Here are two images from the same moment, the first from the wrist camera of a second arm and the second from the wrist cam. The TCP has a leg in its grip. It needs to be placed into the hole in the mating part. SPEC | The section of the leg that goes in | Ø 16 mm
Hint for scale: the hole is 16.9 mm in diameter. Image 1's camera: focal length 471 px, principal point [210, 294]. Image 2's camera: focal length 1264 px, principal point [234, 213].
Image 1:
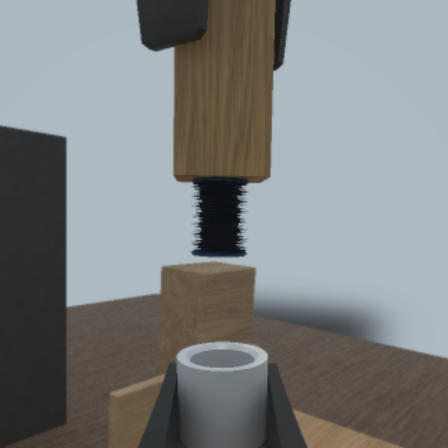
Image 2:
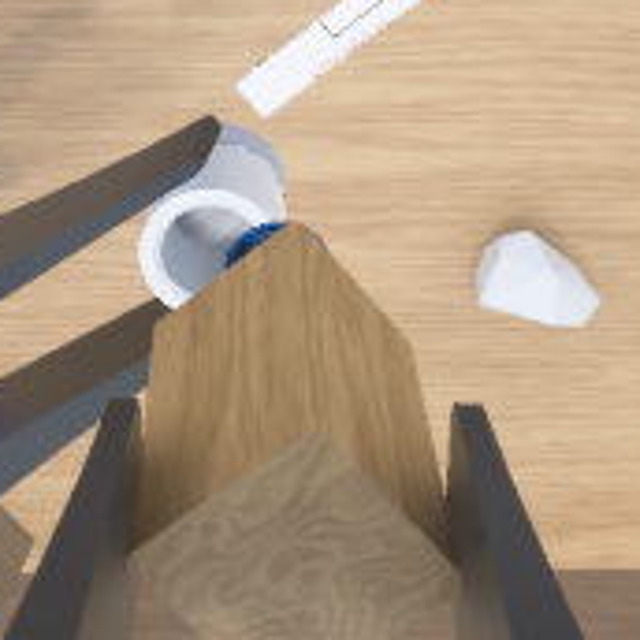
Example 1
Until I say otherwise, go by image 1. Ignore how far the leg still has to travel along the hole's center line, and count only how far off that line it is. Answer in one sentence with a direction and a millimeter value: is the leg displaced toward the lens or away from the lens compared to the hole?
It is displaced 15 mm away from the lens.
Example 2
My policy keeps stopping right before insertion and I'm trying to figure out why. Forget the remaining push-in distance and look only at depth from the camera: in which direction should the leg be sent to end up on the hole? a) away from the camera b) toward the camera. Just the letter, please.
b
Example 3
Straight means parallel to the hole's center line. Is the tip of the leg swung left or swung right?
It's swung left.
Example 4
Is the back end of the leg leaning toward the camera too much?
No
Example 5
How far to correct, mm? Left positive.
-1 mm
